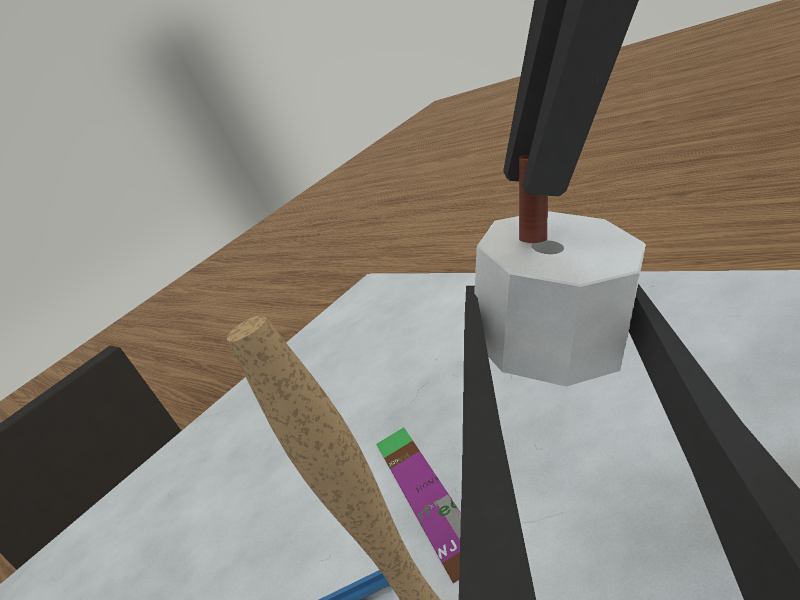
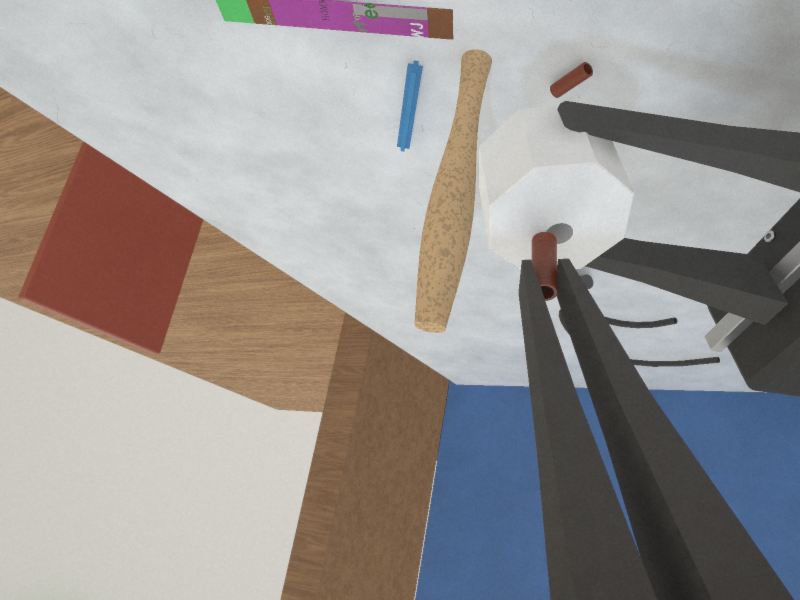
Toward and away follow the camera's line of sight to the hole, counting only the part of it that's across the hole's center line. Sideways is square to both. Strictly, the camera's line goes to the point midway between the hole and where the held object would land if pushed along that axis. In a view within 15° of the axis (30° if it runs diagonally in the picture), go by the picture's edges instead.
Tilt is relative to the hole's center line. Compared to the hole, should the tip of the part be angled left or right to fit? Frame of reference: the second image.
Left.
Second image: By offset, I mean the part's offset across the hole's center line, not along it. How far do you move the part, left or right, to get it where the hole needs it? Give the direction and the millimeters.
5 mm right
